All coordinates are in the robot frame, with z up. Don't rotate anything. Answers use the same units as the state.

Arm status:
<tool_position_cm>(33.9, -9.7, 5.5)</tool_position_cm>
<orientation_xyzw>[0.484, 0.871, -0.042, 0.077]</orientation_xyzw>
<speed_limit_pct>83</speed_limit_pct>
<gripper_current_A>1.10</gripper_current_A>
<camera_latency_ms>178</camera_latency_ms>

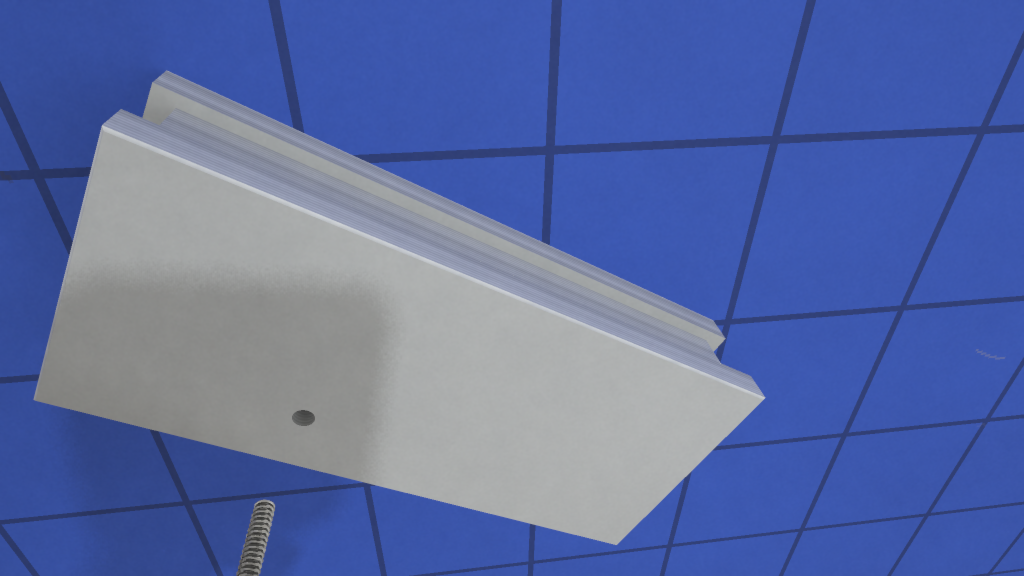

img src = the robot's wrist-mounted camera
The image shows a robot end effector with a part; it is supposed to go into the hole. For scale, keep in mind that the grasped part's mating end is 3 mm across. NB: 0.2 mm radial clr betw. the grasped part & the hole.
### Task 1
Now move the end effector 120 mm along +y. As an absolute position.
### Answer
(33.9, 2.3, 5.5)
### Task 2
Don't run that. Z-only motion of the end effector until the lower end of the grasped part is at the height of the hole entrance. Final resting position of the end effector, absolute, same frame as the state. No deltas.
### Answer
(33.9, -9.7, 4.3)
